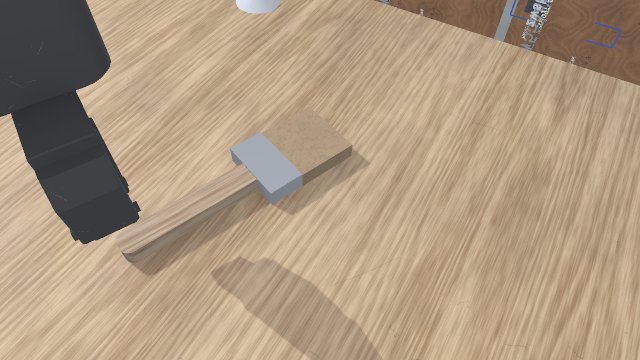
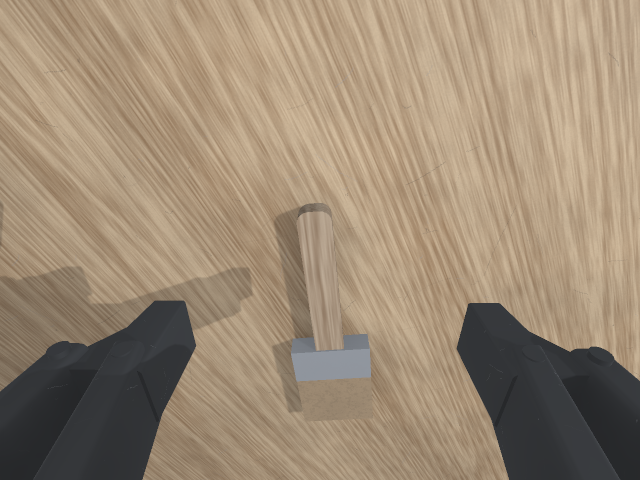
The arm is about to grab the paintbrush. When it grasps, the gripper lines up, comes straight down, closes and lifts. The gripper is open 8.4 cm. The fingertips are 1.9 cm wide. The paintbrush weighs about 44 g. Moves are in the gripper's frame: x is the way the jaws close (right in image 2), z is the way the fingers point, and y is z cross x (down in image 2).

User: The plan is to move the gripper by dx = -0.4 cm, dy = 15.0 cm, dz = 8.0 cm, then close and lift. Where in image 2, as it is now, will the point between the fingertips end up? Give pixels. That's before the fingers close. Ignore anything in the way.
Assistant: (319, 404)

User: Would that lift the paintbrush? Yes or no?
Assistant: Yes

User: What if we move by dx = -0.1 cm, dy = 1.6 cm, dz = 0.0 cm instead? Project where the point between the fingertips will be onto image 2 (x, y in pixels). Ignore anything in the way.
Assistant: (320, 363)

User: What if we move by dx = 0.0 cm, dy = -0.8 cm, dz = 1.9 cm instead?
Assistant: (325, 270)

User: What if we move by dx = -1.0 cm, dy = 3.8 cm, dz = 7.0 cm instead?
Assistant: (307, 290)
